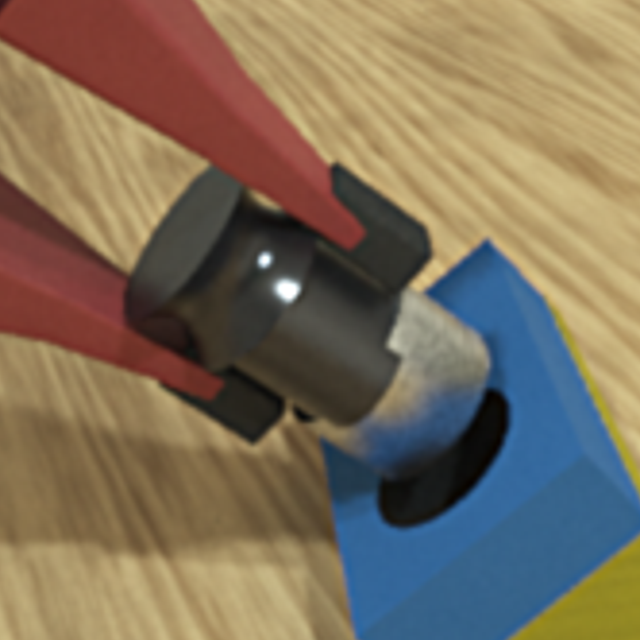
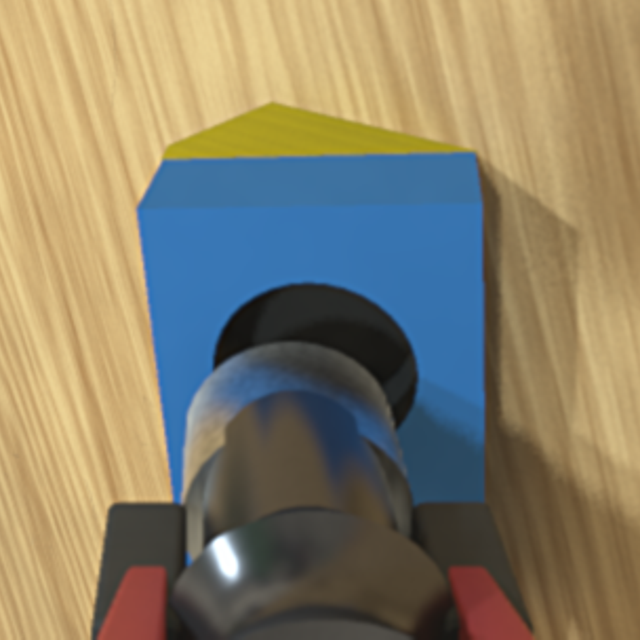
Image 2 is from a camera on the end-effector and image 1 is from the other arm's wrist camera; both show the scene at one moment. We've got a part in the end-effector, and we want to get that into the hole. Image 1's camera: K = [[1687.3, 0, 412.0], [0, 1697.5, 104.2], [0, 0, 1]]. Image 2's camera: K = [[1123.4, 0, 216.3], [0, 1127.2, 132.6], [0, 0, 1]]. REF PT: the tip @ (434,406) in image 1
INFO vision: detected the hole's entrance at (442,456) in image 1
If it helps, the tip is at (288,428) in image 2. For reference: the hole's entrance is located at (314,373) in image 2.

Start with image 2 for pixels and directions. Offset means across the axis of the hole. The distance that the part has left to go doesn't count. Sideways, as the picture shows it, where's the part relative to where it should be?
Too far left
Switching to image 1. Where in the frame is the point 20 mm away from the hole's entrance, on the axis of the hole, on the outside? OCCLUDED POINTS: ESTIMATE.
(354,369)
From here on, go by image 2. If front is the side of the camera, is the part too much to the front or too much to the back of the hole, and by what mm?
Too much to the back, 5.4 mm.
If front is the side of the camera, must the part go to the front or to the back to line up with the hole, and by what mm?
To the front, 5.4 mm.
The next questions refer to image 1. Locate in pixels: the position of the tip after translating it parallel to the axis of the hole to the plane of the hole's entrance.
(453,425)
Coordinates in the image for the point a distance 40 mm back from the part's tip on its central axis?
(222,261)
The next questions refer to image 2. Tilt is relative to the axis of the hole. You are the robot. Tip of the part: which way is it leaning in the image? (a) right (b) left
b
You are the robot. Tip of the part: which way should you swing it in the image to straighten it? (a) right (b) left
a
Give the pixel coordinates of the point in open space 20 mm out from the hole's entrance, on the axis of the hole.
(299,477)
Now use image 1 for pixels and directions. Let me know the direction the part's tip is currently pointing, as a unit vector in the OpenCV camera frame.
[0.75, 0.57, 0.35]
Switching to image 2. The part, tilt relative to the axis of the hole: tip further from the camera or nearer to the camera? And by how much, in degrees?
further, 3.4 degrees
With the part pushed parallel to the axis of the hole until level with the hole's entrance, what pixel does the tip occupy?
(292,407)
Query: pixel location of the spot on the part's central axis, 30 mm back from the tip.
(307,606)
